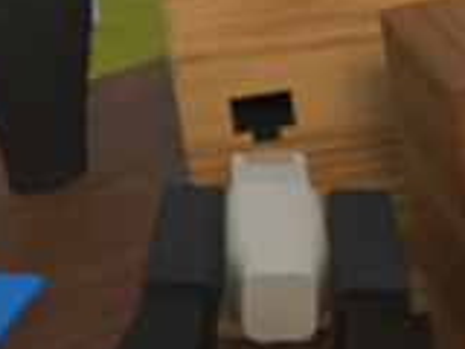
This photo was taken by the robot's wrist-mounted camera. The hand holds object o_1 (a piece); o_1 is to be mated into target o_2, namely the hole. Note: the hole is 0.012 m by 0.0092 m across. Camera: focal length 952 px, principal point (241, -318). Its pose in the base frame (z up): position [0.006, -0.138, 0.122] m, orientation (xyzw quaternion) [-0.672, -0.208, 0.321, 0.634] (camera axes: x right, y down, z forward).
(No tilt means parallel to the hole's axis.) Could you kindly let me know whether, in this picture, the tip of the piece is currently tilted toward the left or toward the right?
The tip is tilted toward the left.
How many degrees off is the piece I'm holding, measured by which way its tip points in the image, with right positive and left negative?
-3°
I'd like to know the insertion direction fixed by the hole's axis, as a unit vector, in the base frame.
[-0.67, 0.74, 0.00]
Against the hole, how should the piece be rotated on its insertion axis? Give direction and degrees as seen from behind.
Anticlockwise 10°
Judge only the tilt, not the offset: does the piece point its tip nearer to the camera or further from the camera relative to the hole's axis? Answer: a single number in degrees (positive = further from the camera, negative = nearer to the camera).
1
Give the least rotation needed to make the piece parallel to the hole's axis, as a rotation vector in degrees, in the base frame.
[0, 0, -3]
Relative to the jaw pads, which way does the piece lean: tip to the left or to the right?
left
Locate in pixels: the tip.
(267, 173)
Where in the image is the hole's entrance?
(262, 112)
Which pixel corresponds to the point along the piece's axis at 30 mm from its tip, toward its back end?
(278, 286)
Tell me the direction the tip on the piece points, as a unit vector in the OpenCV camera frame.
[-0.02, 0.02, 1.00]
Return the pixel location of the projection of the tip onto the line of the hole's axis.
(260, 174)
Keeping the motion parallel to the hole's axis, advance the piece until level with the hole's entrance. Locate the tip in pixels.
(268, 111)
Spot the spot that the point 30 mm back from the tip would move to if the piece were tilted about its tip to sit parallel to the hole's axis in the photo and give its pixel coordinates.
(265, 289)
